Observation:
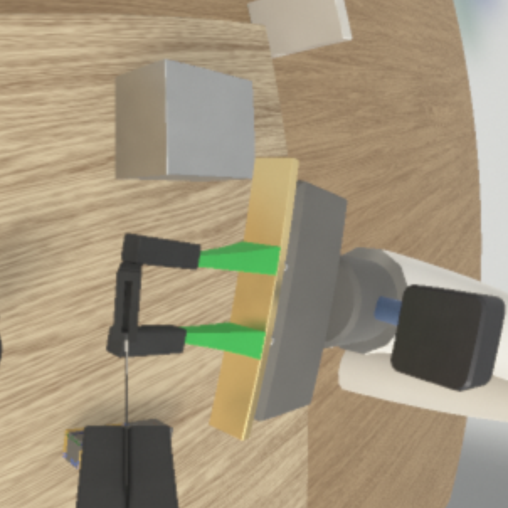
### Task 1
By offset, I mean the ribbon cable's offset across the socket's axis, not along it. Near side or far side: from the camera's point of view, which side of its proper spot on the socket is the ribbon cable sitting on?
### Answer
Far side
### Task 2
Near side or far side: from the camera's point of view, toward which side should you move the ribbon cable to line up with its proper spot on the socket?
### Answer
Near side
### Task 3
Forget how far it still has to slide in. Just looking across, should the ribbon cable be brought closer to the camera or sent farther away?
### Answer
closer
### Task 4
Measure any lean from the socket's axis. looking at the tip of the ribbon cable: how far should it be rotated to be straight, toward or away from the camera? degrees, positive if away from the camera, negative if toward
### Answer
+14.3°
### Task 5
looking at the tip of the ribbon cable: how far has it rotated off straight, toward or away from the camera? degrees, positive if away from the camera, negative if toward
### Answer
-14.3°
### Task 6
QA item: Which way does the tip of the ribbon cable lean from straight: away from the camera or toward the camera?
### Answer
The tip leans 14.3° toward the camera.
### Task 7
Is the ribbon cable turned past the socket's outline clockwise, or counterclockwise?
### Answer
counterclockwise
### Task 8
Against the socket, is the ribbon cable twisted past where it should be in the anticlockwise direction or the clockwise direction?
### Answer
anticlockwise
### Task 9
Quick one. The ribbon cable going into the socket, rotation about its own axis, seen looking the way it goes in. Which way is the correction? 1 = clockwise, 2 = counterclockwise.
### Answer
1
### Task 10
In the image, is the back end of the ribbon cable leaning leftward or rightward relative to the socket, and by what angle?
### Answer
Rightward, 4.6°
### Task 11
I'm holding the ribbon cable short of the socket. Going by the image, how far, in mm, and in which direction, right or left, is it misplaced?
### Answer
2.2 mm, right
